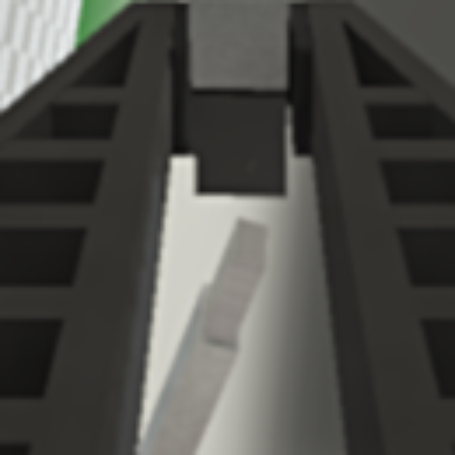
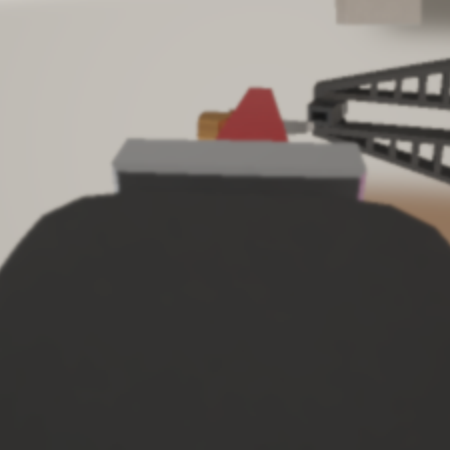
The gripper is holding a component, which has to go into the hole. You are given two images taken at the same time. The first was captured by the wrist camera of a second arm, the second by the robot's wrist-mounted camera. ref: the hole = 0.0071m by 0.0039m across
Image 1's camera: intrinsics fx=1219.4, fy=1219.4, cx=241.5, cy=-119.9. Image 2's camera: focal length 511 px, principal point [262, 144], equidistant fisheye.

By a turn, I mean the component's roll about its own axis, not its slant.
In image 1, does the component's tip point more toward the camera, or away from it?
Toward
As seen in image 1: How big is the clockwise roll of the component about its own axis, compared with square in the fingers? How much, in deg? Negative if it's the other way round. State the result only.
5
